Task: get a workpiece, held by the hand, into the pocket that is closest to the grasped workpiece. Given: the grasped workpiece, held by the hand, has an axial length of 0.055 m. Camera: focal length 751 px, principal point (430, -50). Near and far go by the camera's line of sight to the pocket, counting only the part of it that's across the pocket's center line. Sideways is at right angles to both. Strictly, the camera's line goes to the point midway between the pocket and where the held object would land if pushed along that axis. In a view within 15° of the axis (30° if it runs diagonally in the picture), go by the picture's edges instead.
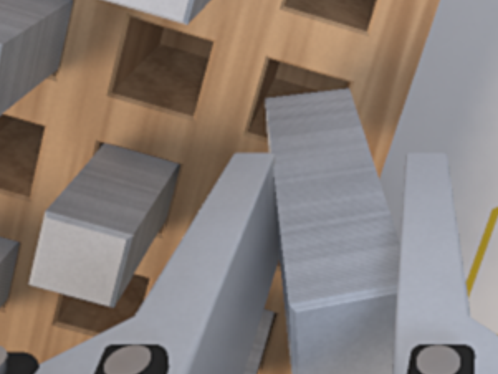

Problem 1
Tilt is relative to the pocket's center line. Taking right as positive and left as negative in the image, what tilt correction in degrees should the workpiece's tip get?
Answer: 16°
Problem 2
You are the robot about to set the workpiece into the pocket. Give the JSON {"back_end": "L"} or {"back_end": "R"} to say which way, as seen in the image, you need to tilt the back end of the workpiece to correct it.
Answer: {"back_end": "L"}
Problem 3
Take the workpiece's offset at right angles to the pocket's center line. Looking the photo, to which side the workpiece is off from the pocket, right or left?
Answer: Right
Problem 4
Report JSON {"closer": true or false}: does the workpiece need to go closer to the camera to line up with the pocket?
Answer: {"closer": false}
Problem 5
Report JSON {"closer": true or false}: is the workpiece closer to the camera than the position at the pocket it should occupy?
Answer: {"closer": true}
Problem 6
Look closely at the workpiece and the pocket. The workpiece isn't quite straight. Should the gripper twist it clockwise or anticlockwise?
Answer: clockwise
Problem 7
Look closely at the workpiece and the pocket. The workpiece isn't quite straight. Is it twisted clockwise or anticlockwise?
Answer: anticlockwise
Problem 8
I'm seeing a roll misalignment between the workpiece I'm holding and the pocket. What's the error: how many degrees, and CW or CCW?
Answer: 18° CCW
